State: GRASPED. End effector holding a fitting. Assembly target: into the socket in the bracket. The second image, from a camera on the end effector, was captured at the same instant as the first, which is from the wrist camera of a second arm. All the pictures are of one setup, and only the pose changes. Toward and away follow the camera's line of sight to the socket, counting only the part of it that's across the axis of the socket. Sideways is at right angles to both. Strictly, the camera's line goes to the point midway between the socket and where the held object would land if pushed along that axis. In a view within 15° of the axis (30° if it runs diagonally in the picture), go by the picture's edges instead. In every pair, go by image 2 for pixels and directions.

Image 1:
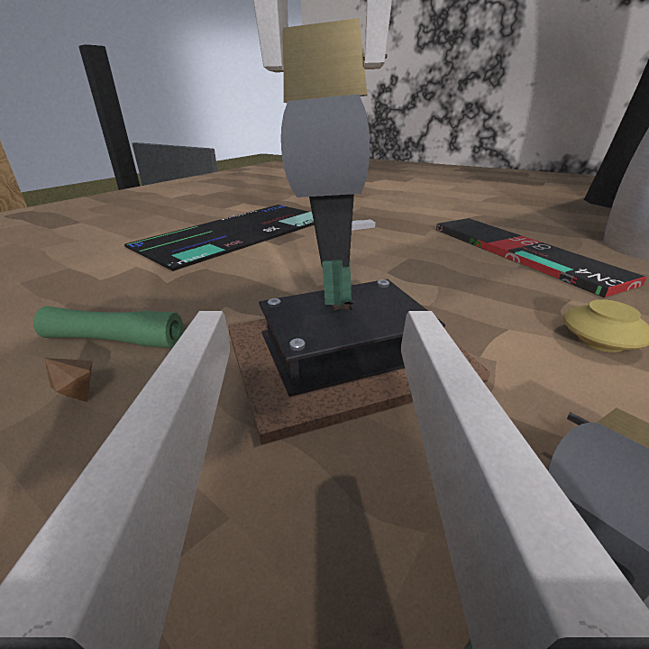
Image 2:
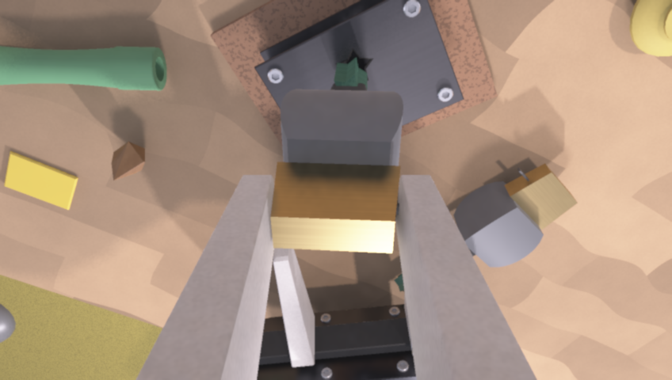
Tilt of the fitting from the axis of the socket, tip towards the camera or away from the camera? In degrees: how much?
3° away
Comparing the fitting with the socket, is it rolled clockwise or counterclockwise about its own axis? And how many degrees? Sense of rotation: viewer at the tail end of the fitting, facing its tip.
27° clockwise
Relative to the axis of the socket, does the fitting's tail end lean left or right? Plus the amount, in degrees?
3° left

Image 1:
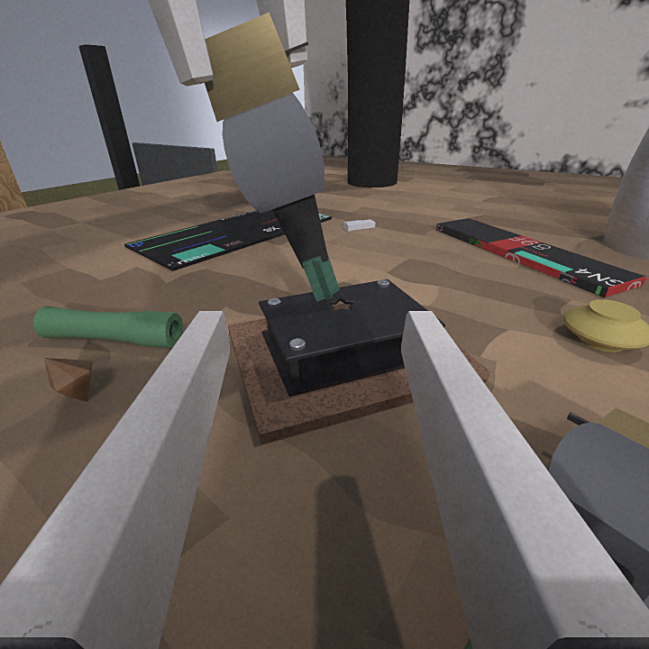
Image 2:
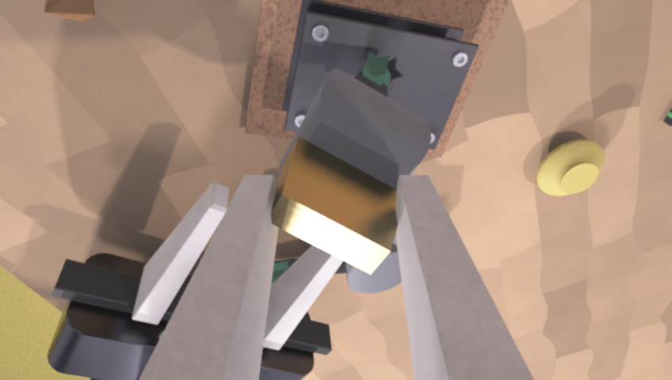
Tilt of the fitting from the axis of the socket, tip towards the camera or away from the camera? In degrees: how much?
12° away
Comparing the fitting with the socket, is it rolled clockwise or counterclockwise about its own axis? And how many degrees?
14° clockwise
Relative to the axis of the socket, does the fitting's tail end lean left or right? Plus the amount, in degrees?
13° left

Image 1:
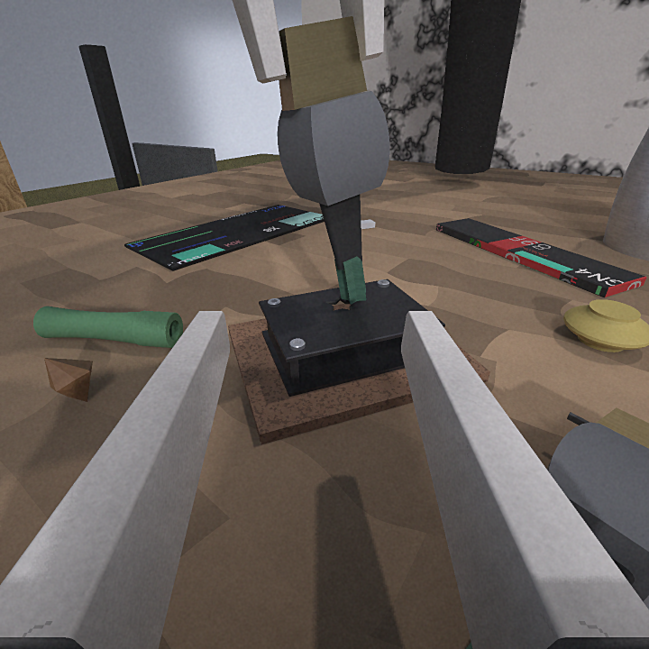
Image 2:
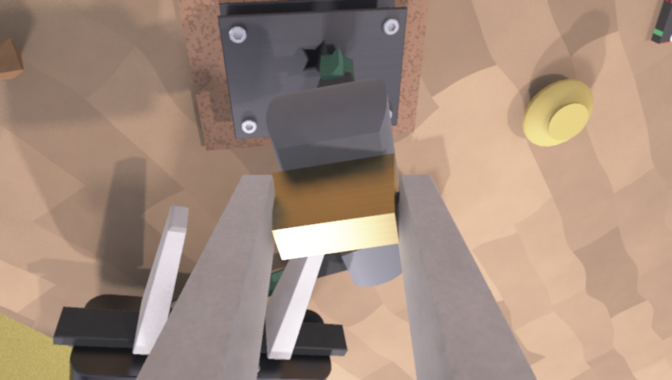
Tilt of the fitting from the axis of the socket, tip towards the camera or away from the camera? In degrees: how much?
4° away
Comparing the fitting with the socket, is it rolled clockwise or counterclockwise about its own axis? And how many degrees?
11° counterclockwise
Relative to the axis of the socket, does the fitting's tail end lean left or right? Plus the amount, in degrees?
9° left
